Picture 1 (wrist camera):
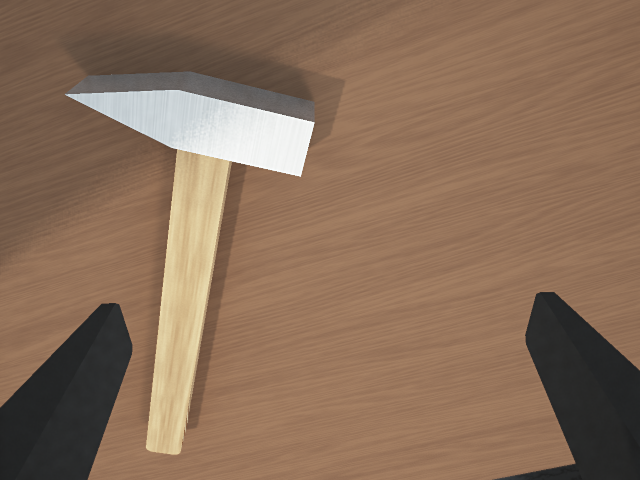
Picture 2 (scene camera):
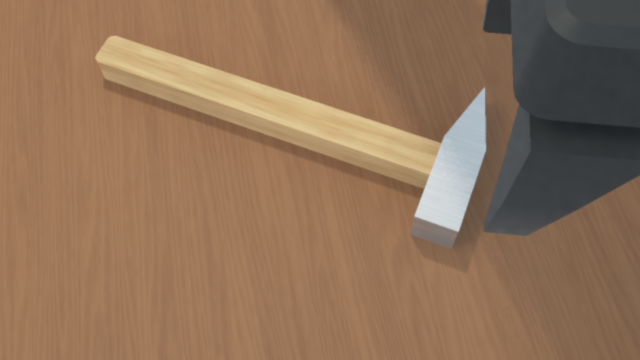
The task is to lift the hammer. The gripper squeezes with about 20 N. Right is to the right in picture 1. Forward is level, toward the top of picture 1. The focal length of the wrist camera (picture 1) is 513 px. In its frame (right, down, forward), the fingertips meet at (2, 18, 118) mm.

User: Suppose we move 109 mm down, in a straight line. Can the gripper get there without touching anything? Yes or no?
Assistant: Yes

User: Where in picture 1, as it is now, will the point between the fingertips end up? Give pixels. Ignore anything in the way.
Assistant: (322, 136)
